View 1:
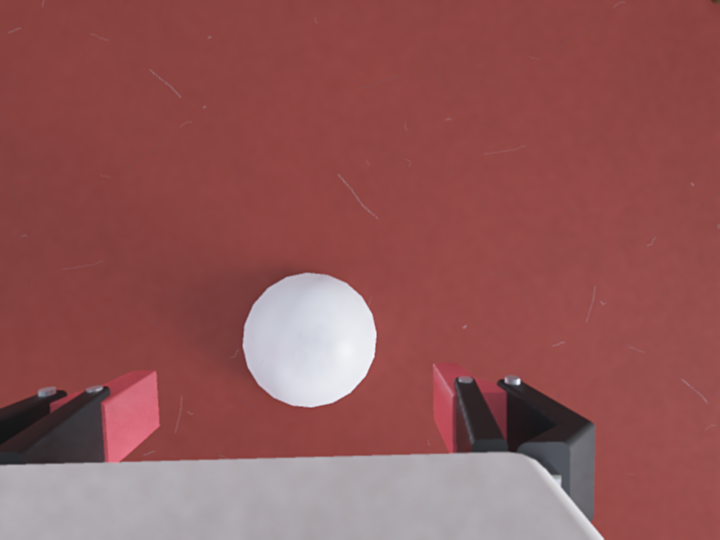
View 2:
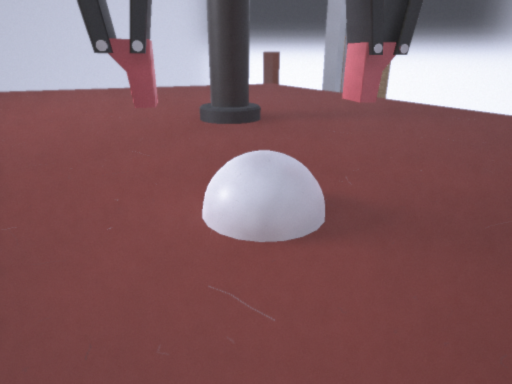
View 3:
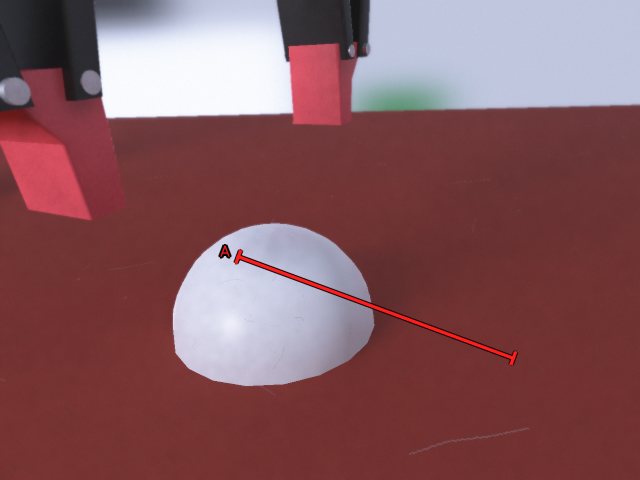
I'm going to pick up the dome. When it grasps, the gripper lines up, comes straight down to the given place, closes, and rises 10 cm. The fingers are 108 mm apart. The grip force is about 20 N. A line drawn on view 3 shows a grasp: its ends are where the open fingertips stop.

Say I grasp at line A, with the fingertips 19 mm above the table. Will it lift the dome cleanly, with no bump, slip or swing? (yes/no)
no
